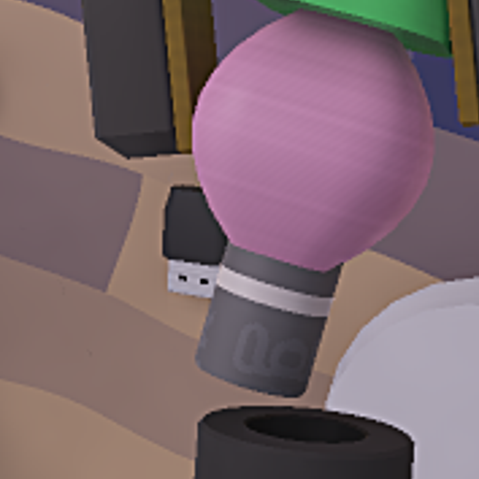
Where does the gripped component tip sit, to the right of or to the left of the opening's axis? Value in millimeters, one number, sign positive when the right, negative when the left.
-5.0
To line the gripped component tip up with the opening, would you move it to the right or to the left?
Right
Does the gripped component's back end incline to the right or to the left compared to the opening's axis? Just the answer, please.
Right
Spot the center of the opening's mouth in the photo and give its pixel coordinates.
(306, 428)
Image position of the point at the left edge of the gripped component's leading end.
(196, 362)
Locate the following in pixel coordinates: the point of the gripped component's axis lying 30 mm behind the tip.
(349, 32)
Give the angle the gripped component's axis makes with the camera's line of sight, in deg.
80°
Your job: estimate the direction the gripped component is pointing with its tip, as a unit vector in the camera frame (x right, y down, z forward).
[-0.27, 0.96, 0.05]
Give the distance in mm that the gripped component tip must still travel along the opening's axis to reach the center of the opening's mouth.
3.5 mm
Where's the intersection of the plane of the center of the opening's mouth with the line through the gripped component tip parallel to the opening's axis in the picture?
(245, 420)
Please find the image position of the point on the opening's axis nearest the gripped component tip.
(309, 386)
